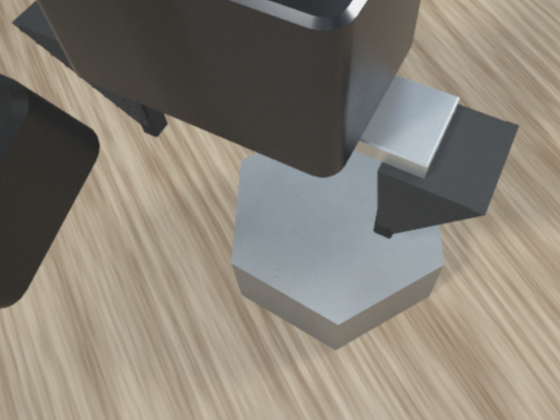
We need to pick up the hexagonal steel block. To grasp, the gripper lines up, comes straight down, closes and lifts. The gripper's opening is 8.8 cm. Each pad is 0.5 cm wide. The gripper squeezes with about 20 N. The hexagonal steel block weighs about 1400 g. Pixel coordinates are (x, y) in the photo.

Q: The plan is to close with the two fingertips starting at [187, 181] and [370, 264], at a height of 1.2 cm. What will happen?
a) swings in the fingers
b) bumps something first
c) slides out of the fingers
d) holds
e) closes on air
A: b
